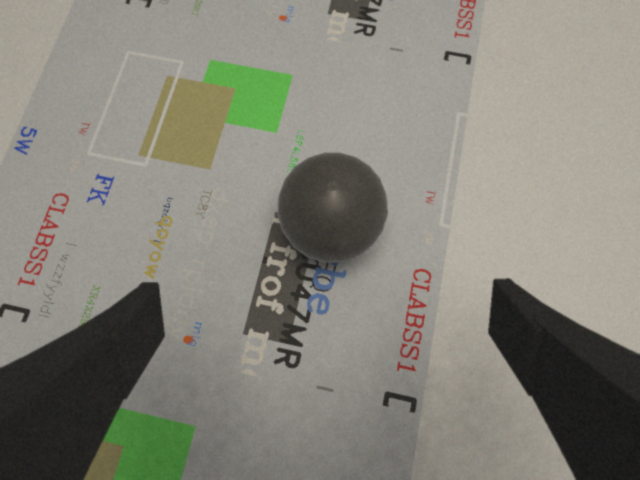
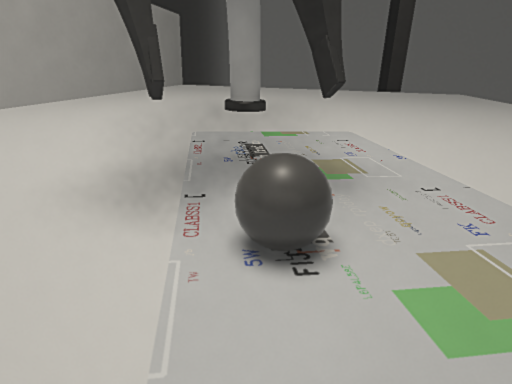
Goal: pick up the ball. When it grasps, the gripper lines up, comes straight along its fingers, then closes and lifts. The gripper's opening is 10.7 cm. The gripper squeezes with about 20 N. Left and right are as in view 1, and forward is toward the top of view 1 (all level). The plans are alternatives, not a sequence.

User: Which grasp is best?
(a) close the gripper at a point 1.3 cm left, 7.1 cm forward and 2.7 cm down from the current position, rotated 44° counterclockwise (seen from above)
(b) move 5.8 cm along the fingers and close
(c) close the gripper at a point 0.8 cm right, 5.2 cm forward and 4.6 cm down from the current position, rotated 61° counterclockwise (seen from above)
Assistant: (c)

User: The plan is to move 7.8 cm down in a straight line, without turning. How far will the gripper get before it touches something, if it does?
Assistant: About 7.0 cm

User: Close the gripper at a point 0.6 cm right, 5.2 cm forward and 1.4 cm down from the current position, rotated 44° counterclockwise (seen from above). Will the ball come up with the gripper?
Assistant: No.
